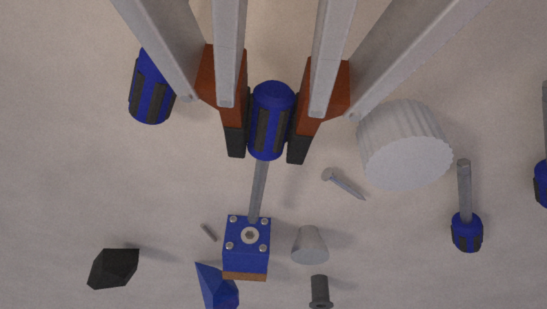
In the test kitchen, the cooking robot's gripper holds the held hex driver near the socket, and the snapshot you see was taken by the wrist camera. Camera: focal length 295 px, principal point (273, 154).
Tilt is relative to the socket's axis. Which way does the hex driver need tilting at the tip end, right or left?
Right
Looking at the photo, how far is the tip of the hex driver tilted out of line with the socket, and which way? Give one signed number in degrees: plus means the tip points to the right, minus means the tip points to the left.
-3°
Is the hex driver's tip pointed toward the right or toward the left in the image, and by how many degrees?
Toward the left, 3°
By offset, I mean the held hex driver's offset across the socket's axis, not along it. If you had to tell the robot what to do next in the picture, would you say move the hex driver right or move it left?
I'd say move it left.
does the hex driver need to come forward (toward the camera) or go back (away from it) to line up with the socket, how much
back, 2.6 mm
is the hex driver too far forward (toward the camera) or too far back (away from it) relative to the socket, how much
too far forward, 2.6 mm
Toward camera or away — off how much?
2.6 mm toward the camera.
